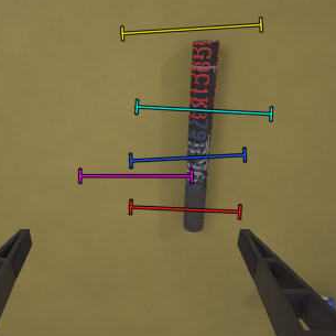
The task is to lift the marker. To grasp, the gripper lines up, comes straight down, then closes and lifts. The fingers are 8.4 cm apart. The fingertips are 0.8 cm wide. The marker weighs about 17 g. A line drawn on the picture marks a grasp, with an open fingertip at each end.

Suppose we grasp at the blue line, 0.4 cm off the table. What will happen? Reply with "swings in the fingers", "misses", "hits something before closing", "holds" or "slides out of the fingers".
holds
